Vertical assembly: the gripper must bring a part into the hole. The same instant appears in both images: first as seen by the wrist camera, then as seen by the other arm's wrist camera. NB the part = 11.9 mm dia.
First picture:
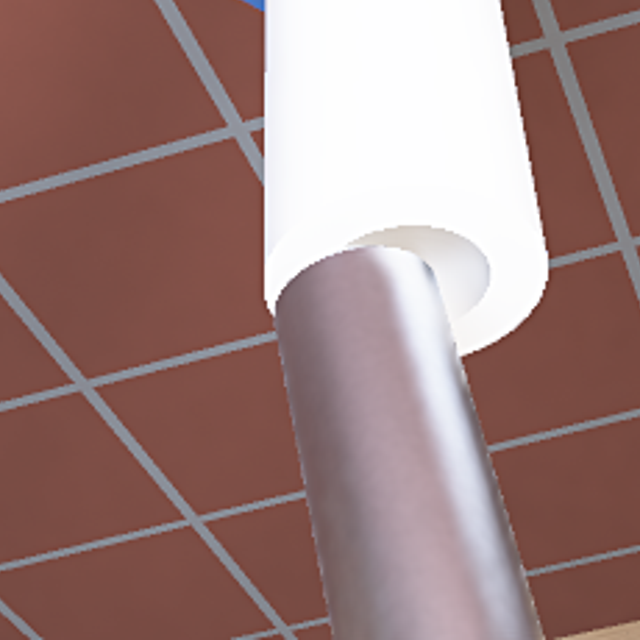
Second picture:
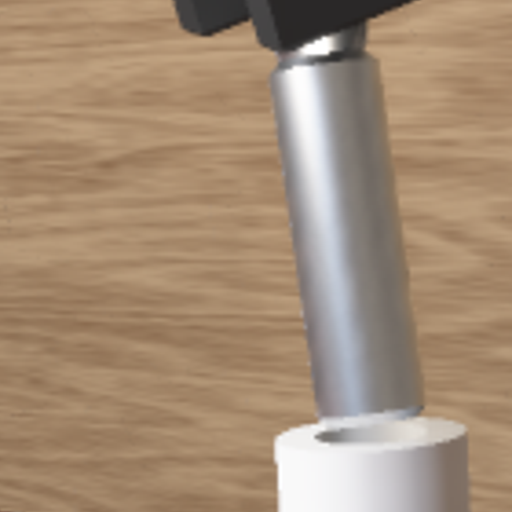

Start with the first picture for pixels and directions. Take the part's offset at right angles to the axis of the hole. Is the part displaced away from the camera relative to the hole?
No
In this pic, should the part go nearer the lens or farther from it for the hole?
Farther
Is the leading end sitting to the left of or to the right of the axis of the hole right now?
Left
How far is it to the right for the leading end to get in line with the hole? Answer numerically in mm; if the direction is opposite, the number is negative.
+3.9
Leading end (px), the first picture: x=353, y=290
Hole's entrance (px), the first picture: x=406, y=281
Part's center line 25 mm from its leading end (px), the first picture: x=434, y=623
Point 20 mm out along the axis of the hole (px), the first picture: x=428, y=534
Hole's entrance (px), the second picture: x=371, y=434
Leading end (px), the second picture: x=374, y=422
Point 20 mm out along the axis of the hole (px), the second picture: x=360, y=250
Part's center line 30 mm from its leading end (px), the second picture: x=334, y=142
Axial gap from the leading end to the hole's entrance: 2.0 mm
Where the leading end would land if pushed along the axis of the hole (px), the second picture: x=375, y=440
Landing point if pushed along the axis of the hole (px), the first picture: x=352, y=267
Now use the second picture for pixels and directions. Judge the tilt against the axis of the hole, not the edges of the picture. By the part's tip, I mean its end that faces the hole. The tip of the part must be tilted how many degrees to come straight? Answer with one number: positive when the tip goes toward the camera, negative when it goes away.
-7°
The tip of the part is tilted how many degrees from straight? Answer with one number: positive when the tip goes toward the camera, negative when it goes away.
+7°
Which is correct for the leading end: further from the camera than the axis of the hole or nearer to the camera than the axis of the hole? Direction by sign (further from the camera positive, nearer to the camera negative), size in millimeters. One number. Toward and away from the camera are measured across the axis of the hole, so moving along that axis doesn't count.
-4.4
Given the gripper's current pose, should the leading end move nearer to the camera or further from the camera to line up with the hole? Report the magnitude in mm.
Further, 4.4 mm
